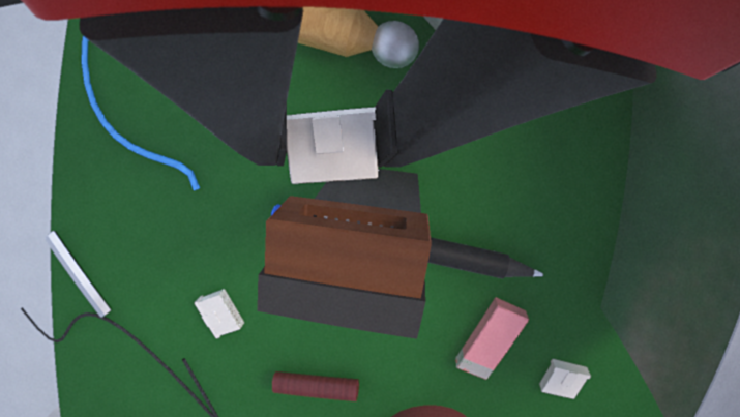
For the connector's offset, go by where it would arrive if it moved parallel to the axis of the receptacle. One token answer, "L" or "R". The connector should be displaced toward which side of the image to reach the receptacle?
R
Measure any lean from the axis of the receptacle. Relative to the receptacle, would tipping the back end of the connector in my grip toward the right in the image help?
Yes
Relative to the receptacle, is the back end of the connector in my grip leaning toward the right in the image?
No
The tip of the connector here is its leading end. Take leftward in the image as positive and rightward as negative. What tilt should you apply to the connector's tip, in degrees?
10°
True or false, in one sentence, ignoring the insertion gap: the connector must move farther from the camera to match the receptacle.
False, it must not move farther from the camera.
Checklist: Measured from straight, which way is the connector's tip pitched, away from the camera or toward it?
The tip is pitched 3° away from the camera.
